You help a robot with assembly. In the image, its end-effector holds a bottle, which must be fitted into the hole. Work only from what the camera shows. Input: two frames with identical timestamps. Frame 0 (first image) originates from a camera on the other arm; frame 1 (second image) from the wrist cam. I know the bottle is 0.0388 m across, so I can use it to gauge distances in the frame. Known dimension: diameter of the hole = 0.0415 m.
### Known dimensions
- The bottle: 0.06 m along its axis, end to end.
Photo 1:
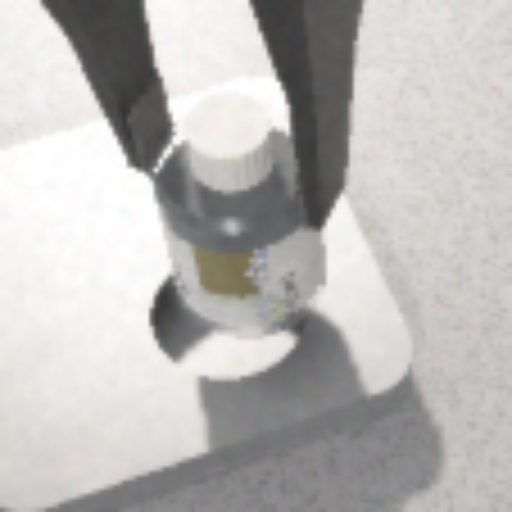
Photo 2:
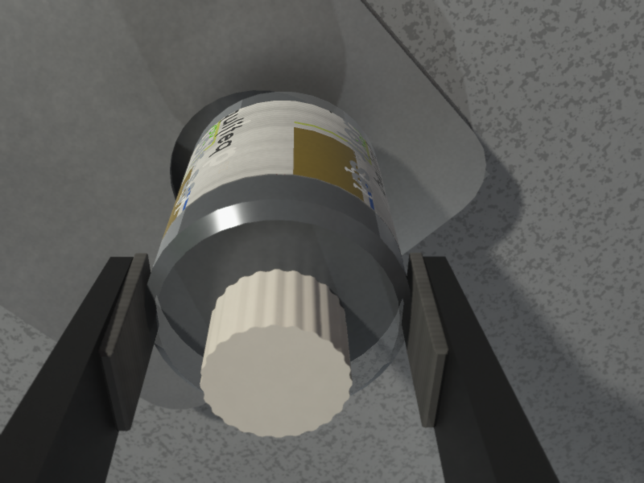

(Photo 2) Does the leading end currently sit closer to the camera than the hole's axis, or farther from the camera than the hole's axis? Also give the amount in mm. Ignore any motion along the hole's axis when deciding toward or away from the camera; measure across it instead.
closer, 6 mm
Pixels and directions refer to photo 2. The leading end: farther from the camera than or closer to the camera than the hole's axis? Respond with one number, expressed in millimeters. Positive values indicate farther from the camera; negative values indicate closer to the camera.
-6
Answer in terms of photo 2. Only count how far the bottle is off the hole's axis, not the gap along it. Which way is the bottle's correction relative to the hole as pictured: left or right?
Left
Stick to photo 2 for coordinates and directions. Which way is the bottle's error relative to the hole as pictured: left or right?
Right
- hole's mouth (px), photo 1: (228, 310)
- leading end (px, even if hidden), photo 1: (251, 277)
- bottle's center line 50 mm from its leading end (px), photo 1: (232, 153)
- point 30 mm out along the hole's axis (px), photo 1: (215, 243)
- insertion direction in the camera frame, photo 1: [0.04, 0.54, 0.84]
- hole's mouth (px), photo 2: (262, 179)
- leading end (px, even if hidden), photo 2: (285, 179)
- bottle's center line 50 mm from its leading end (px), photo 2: (278, 333)
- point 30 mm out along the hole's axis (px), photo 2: (254, 250)
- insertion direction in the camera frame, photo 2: [-0.03, -0.52, 0.86]
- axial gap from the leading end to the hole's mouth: 11 mm
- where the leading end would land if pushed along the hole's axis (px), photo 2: (286, 158)
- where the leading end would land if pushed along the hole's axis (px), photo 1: (255, 300)
